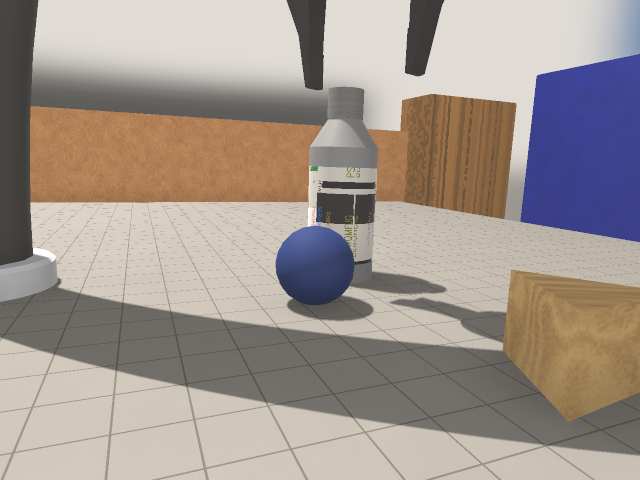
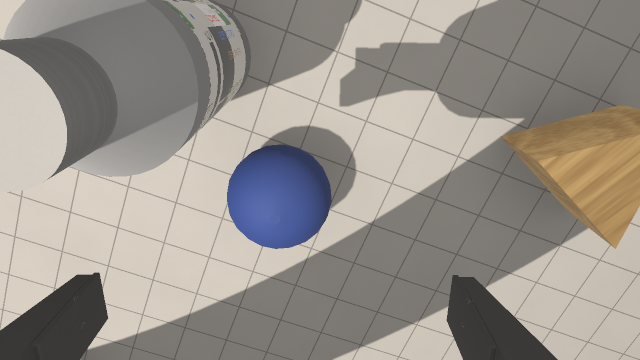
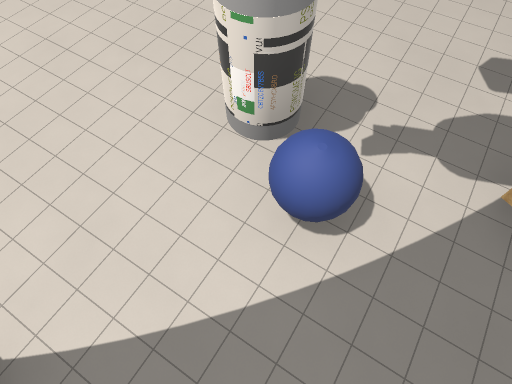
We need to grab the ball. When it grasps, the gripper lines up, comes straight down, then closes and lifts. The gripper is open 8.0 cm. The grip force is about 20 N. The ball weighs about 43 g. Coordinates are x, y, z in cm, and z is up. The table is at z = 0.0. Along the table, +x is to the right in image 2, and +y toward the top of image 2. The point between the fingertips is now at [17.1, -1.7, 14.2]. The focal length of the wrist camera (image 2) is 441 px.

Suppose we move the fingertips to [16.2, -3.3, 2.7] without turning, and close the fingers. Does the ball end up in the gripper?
Yes.

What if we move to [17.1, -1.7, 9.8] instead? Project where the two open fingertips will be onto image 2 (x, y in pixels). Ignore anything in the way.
[166, 213] and [411, 215]

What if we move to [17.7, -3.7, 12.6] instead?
[165, 320] and [447, 322]

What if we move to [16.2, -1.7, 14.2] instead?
[64, 295] and [409, 297]

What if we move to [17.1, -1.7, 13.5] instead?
[118, 275] and [440, 277]

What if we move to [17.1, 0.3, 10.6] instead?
[149, 165] and [421, 167]

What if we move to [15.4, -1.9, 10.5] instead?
[107, 231] and [363, 232]

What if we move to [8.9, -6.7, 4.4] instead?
[44, 262] and [212, 263]

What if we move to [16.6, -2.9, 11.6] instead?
[136, 276] and [404, 278]
